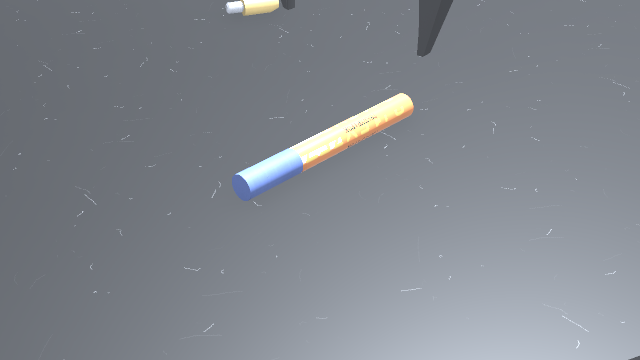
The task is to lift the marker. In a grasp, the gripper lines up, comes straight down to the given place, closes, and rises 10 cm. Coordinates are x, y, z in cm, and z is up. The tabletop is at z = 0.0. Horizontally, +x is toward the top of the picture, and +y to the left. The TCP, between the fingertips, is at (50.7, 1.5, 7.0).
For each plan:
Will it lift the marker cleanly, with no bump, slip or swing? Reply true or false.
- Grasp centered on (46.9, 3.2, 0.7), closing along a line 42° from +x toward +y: true
